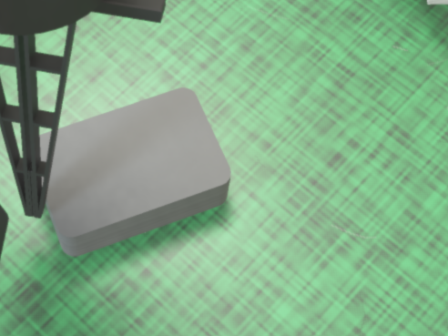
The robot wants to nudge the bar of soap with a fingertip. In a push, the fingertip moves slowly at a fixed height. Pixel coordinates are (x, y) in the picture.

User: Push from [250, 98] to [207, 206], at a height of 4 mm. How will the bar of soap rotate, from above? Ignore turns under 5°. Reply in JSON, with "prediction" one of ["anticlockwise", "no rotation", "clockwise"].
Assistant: {"prediction": "clockwise"}
